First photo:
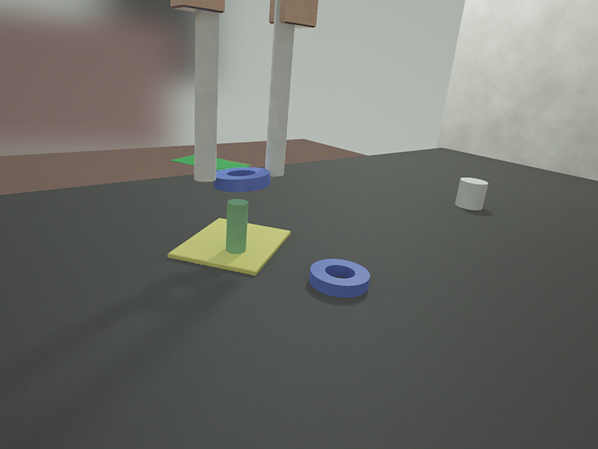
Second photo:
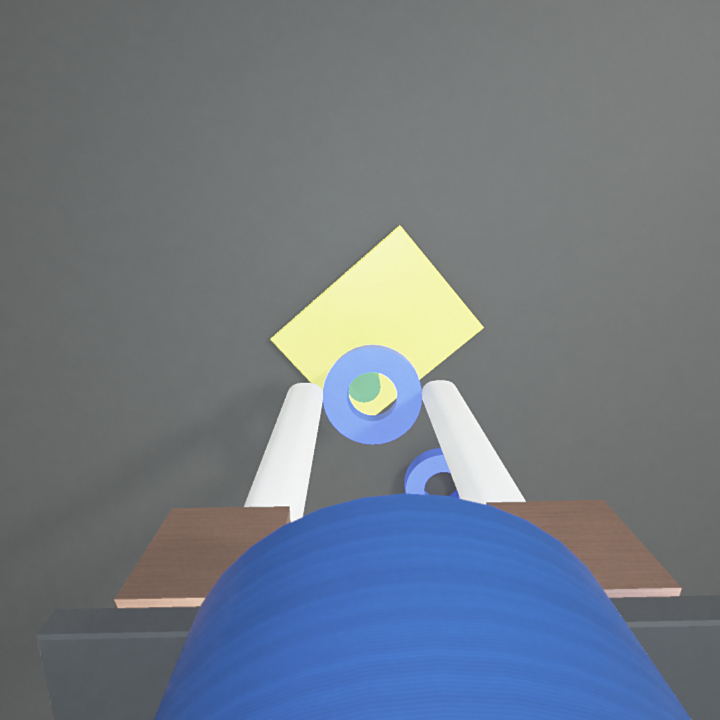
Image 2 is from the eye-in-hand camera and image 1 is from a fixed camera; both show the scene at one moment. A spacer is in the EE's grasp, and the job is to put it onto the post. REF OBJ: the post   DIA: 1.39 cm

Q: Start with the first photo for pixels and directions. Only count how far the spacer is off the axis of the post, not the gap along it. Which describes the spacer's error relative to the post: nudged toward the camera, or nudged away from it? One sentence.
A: It's nudged away from the camera.
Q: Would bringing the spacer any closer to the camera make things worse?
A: No
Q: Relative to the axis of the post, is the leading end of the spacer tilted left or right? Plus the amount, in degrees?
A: 6° right
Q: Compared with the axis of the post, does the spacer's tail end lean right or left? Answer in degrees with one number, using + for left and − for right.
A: 6
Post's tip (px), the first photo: (238, 202)
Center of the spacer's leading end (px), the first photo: (242, 185)
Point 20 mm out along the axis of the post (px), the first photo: (239, 172)
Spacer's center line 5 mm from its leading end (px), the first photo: (241, 177)
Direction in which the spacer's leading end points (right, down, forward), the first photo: [0.02, 0.95, 0.32]
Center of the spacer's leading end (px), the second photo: (372, 391)
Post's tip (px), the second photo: (364, 386)
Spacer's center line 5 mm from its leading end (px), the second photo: (372, 394)
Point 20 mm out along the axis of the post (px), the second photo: (365, 403)
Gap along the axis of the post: 10.9 mm
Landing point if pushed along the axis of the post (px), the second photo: (372, 383)
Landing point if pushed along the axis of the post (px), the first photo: (241, 200)
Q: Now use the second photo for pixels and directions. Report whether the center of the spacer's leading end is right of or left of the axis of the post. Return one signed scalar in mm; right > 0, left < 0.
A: 3.4
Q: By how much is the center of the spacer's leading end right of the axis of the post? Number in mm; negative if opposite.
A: 3.4
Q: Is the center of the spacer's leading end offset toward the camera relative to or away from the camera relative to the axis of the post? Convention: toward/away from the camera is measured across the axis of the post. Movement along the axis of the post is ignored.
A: Toward
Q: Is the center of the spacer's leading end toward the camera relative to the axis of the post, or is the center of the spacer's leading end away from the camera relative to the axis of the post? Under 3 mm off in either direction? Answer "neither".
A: neither
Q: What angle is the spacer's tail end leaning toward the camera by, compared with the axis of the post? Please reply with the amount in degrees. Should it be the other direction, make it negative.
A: 5
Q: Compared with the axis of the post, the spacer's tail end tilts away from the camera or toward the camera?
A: Toward
